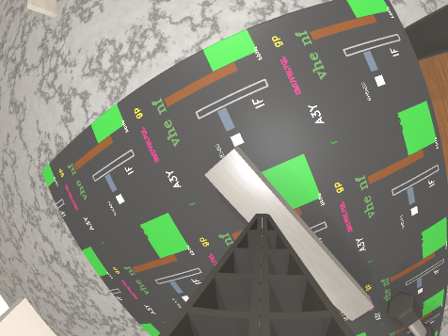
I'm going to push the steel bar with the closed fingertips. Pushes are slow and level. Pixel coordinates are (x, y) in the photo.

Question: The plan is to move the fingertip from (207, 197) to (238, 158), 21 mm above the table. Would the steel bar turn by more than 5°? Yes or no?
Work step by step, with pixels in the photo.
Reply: In the photo, it goes mostly up.
The center of mass is at (307, 253).
The push's line passes left of the center of mass.
Pushing up, left of the center of mass, turns it clockwise.
Answer: Yes
